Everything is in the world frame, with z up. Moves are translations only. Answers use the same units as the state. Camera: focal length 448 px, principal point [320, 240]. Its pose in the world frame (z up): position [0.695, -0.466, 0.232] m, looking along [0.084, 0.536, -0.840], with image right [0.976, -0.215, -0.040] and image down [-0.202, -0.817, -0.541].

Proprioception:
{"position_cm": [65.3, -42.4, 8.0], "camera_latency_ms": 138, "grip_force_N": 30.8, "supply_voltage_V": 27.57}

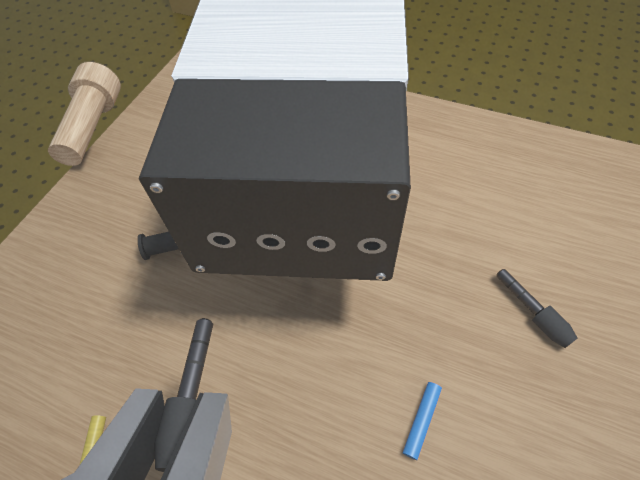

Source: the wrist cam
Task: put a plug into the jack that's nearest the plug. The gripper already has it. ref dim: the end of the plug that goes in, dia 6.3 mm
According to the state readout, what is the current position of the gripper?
[65.3, -42.4, 8.0]
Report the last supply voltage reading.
27.57 V
